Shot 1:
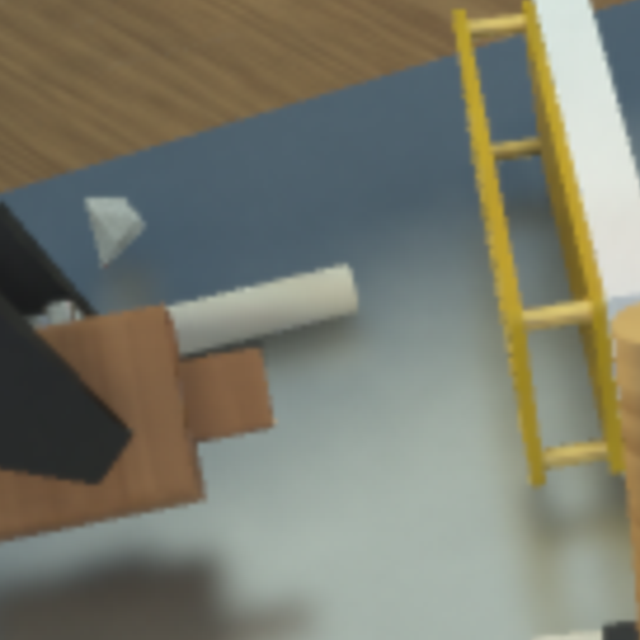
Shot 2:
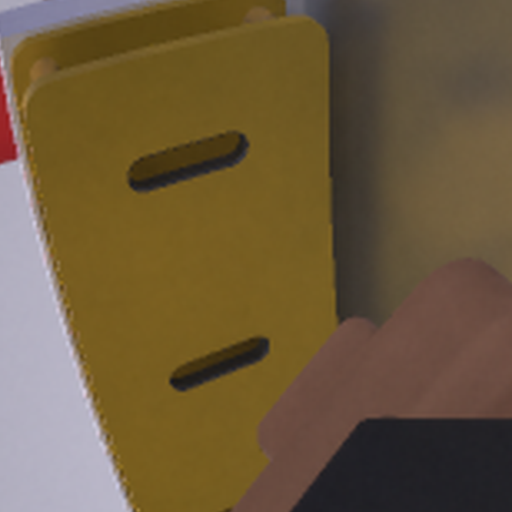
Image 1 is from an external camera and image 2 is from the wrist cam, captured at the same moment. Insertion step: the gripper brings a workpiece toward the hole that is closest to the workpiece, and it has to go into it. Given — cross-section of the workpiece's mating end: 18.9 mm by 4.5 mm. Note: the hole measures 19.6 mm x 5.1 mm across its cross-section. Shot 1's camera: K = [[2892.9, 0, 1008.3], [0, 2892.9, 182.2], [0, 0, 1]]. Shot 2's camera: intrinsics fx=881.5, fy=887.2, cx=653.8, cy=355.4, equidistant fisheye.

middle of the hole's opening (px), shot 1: (512, 361)
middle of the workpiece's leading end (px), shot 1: (267, 387)
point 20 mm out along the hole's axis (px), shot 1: (424, 374)
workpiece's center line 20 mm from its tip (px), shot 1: (177, 404)
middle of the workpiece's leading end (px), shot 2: (311, 380)
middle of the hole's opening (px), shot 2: (189, 161)
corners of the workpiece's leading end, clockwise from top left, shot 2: (351, 311), (373, 328), (275, 446), (250, 433)
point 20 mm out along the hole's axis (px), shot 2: (230, 222)
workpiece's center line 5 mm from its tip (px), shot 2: (332, 406)
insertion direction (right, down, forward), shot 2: [-0.66, -0.57, 0.48]
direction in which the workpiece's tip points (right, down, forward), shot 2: [-0.68, -0.53, 0.50]
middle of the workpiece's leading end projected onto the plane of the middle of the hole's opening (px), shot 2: (169, 166)
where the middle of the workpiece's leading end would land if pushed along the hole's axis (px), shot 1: (510, 349)
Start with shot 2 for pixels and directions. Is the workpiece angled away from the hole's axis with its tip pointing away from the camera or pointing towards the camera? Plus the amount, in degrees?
2° away
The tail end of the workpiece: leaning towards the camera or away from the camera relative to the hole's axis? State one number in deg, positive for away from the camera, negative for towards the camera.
-2
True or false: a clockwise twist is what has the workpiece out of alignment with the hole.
False
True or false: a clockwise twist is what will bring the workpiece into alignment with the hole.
True
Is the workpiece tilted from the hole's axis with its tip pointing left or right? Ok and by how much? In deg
2° left
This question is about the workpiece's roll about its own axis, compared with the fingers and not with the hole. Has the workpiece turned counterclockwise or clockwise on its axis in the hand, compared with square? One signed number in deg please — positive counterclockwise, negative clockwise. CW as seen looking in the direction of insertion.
24
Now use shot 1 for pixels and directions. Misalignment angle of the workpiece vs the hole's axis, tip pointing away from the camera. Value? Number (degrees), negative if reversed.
2
